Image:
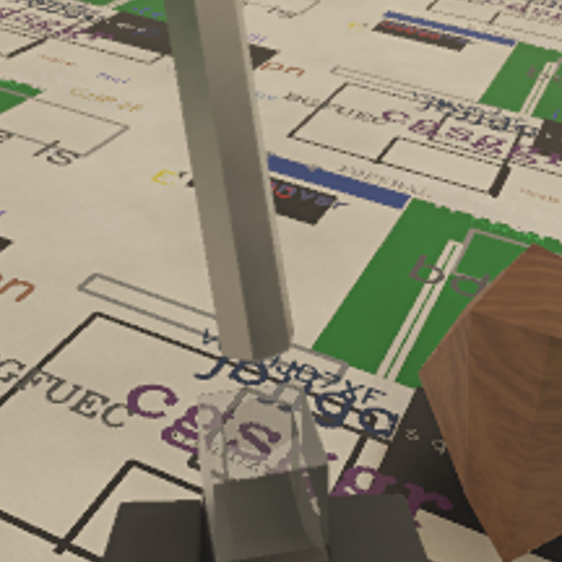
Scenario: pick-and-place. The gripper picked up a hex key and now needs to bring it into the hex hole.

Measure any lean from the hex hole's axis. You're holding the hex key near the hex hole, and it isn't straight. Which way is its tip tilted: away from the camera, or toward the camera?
toward

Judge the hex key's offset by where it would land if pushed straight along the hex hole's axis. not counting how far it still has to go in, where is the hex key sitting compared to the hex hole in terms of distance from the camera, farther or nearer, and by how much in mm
nearer, 2.7 mm

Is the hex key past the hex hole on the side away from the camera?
No

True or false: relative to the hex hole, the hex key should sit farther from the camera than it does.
True

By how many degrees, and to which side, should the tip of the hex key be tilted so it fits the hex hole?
7.4° to the left

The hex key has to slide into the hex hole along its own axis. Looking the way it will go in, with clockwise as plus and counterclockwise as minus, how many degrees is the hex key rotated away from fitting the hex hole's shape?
+16.6°
